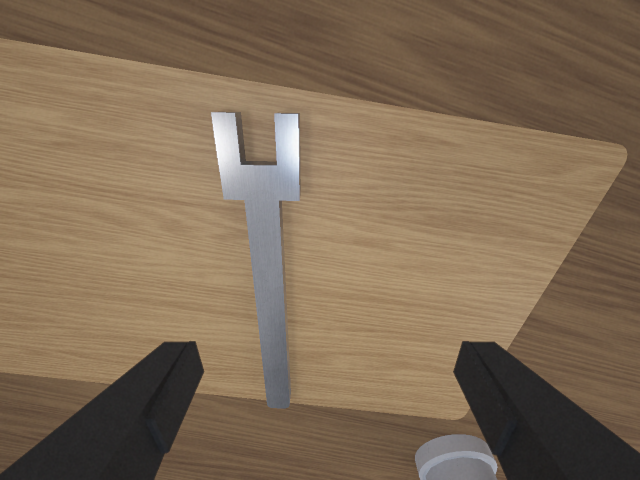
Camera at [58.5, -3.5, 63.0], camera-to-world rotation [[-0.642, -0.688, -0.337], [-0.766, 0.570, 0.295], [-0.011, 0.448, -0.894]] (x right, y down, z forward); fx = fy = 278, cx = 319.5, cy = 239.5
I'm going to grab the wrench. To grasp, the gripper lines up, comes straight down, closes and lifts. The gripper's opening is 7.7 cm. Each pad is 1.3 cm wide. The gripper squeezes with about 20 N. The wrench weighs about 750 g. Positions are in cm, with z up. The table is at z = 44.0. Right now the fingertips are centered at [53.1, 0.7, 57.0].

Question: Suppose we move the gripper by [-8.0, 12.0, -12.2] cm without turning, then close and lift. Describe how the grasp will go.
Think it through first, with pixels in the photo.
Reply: Open fingertips: [237, 353] and [321, 353]
Their height above the table: 0.8 cm
Way in: clear.
The fingers overlap it by 0.5 cm from their tips.
Width at the pads: 2.2 cm
Once gripped, the pads press on it head-on.
Weight: about 750 g
Center of mass: [270, 283], 7.7 cm horizontally from the middle of where it's gripped
That's more twist than the pads can resist.
Answer: It swings in the fingers, since they grip too far from its center of mass.

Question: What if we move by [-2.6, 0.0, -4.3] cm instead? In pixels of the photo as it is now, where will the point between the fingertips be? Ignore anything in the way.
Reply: [361, 311]

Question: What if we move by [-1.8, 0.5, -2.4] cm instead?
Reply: [345, 335]

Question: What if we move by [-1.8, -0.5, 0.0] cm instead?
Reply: [376, 379]

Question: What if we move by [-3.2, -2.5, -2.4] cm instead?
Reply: [428, 321]
